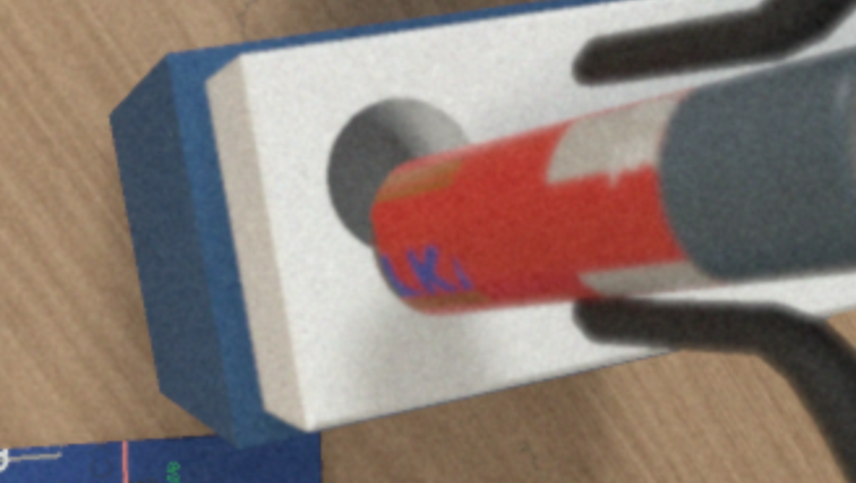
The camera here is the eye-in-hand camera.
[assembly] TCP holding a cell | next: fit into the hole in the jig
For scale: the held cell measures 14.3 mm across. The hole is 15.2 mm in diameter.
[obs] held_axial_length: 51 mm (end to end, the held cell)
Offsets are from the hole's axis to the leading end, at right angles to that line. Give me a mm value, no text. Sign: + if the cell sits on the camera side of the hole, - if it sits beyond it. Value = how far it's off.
0.8
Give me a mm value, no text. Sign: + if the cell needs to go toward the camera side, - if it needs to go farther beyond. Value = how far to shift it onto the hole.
-0.8
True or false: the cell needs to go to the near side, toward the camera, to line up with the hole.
False
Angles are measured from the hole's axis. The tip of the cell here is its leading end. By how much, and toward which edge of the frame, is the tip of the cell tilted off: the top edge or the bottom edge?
3° toward the bottom edge
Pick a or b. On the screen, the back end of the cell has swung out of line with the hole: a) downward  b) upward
b
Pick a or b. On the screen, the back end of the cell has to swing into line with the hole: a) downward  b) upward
a
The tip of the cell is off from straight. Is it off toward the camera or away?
toward
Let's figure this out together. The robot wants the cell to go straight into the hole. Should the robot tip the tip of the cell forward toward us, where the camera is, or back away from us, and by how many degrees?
Back away from us, 19 degrees.
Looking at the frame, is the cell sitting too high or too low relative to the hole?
Too low
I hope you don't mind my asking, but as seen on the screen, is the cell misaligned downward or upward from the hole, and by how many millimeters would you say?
Downward, 5.8 mm
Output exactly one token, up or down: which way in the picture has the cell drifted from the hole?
down
